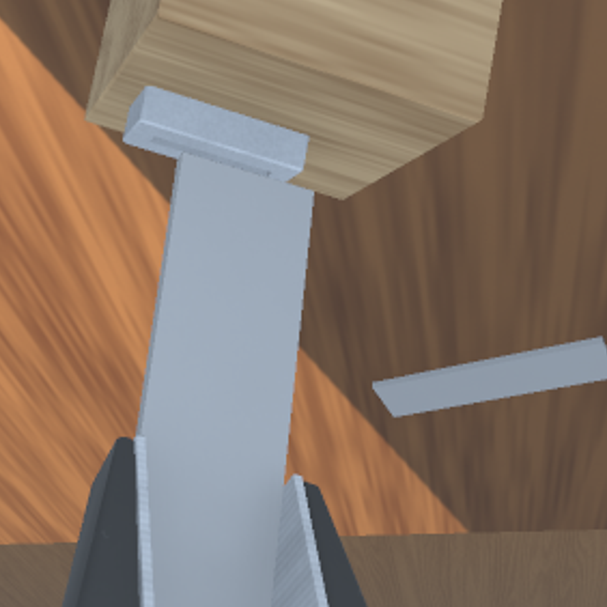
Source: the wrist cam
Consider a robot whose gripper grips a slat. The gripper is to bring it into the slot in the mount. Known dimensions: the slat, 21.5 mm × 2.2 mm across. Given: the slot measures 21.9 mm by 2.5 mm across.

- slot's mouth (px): [211, 157]
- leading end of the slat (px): [246, 174]
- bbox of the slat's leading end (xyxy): [177, 150, 314, 196]
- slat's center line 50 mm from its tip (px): [205, 493]
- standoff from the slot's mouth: 9.7 mm
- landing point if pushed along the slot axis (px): [258, 115]
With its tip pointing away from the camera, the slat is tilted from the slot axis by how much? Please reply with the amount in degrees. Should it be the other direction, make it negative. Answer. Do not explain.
9
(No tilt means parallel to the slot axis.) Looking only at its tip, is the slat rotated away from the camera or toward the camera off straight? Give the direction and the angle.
Away from the camera, 9°
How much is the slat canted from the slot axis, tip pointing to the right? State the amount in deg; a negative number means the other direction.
-3
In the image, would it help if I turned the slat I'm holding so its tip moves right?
Yes
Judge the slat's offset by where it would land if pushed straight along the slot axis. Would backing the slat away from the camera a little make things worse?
No
